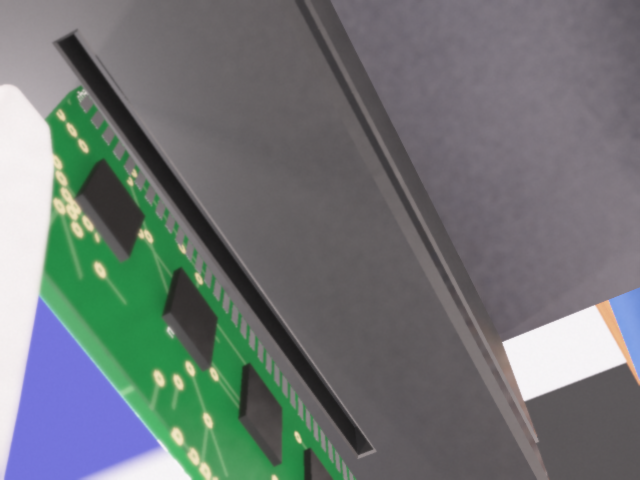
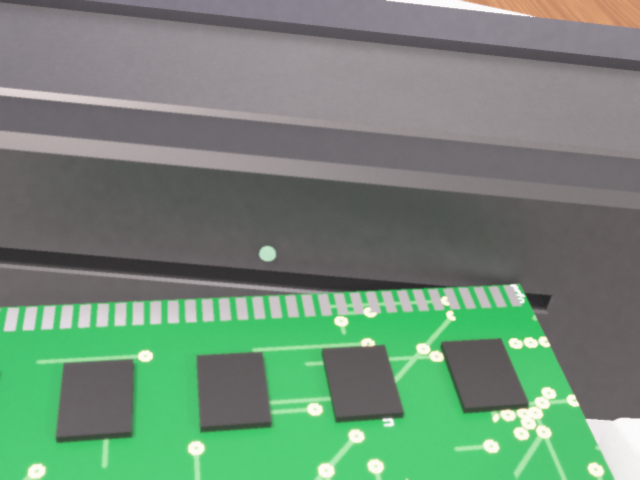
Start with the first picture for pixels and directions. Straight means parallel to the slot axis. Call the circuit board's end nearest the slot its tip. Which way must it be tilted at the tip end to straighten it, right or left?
left
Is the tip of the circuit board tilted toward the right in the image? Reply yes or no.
yes
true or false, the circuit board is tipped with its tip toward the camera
false
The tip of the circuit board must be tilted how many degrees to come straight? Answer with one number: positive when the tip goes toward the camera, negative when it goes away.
+9°
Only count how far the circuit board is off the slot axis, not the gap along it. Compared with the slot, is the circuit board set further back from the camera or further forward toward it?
Further back
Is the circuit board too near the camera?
No
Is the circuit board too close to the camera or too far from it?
Too far
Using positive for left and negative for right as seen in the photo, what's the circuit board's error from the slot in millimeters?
-1.0 mm
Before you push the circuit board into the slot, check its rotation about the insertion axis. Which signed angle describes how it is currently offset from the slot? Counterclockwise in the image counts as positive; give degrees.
+2°
